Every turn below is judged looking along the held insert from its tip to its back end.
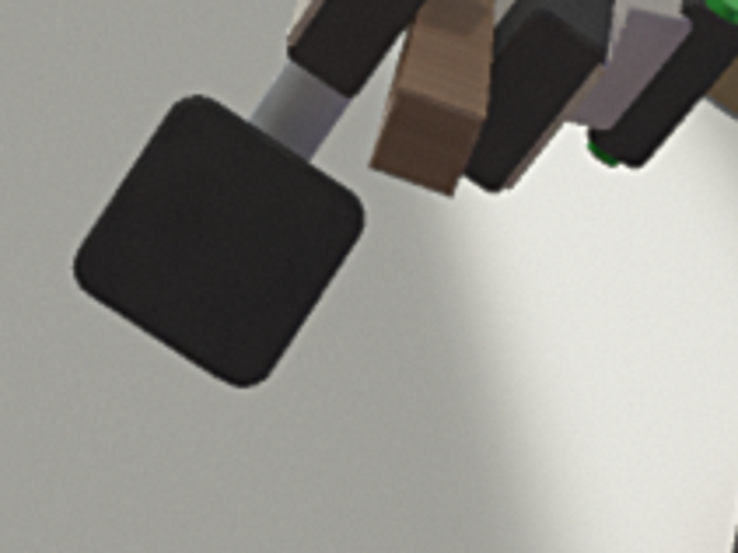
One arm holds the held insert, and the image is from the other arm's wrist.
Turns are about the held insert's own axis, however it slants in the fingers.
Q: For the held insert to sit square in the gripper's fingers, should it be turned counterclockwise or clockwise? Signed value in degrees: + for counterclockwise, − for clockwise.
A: -14
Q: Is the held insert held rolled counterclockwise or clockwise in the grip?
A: Counterclockwise
